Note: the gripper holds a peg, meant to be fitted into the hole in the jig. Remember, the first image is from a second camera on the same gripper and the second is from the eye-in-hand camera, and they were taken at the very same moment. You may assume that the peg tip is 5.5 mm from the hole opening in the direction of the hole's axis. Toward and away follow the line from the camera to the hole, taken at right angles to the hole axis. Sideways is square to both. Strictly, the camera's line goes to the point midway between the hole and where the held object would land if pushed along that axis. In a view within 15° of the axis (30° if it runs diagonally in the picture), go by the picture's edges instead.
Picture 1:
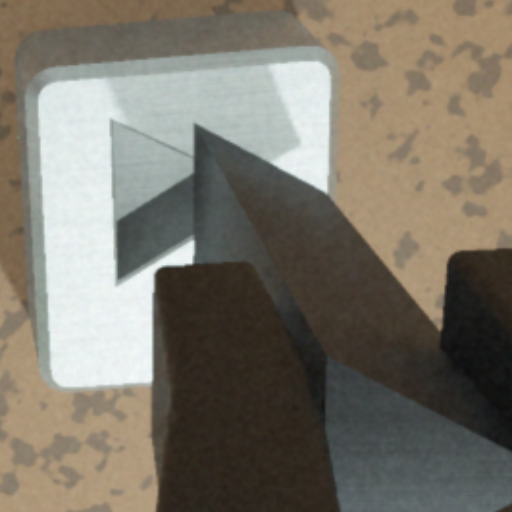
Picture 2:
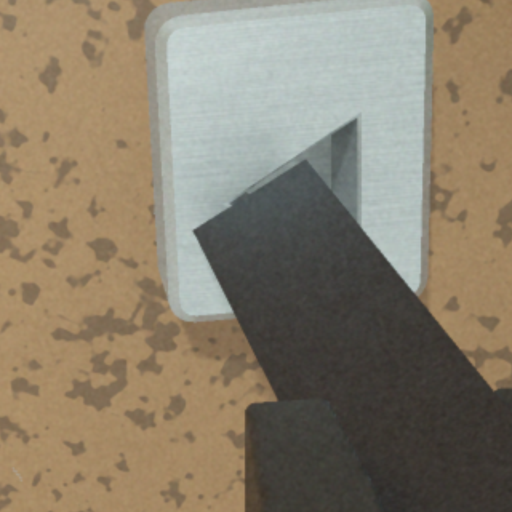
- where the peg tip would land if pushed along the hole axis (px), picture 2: [260, 215]
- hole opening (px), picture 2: [315, 196]
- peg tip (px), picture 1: [237, 194]
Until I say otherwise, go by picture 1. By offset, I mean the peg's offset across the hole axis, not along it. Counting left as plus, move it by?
9 mm
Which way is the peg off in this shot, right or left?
It's off to the right.
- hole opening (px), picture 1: [165, 200]
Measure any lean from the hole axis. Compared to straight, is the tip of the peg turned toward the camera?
No
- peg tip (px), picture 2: [265, 223]
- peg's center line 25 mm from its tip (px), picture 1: [264, 242]
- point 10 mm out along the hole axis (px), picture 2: [328, 211]
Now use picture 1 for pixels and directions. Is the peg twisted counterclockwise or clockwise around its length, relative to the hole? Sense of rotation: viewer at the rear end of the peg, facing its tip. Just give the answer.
clockwise
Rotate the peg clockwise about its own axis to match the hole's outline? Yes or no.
no
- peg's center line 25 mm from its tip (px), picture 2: [308, 290]
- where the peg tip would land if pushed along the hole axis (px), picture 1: [228, 180]
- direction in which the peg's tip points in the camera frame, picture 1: [0.10, -0.28, 0.96]
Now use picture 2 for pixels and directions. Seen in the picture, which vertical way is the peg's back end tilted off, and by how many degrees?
Down, 6.9°
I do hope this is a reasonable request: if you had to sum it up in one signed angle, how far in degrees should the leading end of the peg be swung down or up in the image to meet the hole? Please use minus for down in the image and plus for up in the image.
-6.9°
